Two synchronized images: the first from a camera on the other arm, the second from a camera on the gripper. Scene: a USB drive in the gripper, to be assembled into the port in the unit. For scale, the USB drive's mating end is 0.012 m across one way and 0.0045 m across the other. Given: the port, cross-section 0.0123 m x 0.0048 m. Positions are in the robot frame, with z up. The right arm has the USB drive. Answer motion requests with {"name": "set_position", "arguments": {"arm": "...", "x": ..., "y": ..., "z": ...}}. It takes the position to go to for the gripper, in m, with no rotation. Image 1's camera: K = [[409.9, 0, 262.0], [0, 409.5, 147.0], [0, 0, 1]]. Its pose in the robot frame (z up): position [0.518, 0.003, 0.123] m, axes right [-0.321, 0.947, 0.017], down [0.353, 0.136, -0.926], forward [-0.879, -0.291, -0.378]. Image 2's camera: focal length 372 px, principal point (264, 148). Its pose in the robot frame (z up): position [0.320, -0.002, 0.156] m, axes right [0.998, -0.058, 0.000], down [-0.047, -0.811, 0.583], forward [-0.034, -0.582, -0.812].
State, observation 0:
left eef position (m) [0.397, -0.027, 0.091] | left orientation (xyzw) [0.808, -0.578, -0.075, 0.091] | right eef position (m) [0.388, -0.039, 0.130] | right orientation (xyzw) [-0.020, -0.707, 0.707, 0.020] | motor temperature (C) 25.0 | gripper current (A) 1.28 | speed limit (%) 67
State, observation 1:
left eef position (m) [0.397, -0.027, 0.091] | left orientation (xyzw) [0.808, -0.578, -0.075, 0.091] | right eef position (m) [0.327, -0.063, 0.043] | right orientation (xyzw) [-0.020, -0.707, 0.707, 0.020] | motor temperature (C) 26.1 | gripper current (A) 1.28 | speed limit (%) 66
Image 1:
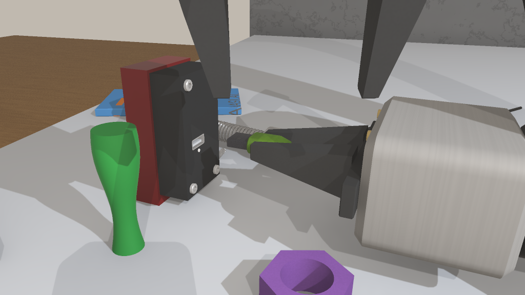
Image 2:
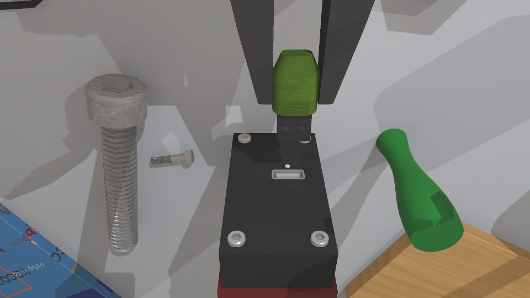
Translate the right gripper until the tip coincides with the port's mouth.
{"name": "set_position", "arguments": {"arm": "right", "x": 0.325, "y": -0.084, "z": 0.038}}
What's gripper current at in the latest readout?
1.28 A
